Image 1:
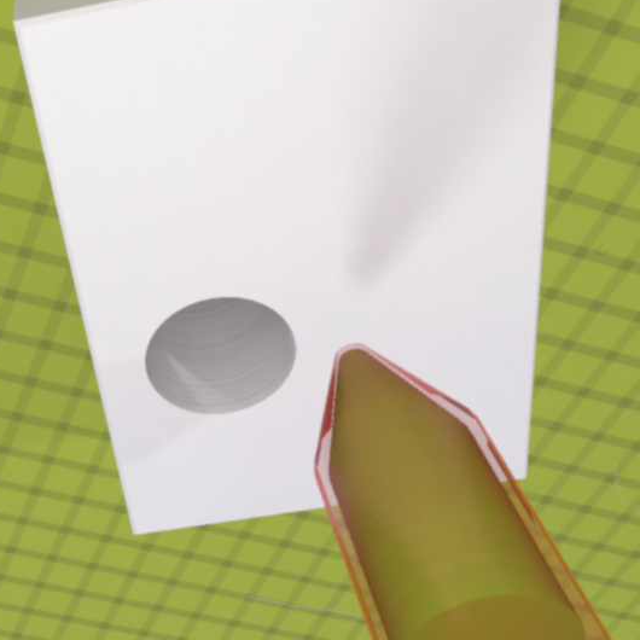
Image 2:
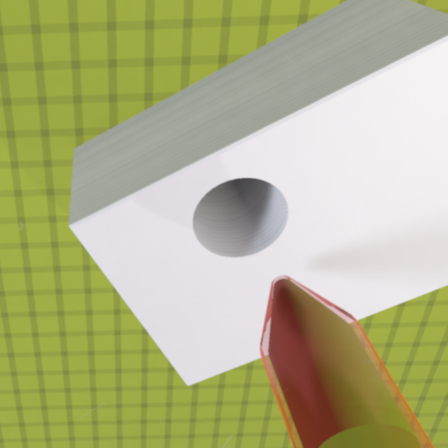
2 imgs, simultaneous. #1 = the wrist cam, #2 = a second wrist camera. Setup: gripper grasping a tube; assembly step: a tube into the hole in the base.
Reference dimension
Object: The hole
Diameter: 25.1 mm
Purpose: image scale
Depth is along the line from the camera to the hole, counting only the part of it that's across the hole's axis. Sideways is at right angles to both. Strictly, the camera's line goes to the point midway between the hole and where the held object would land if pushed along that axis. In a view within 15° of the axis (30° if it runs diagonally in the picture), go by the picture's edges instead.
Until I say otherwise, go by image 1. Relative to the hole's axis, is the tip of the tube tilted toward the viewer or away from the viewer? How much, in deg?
0.0 degrees
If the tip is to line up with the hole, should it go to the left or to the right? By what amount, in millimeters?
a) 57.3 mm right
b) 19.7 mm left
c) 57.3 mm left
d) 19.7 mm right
b
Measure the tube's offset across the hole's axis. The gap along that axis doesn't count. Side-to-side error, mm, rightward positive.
19.7 mm
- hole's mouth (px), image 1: [220, 358]
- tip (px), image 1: [352, 357]
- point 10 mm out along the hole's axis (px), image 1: [231, 399]
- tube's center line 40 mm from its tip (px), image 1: [457, 580]
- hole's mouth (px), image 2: [240, 219]
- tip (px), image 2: [282, 283]
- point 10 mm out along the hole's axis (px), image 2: [250, 241]
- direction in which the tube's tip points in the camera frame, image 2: [0.00, -0.48, 0.88]
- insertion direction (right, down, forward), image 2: [0.00, -0.48, 0.88]
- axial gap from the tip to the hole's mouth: 6.8 mm
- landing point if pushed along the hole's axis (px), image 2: [274, 267]
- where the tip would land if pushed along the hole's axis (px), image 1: [339, 330]
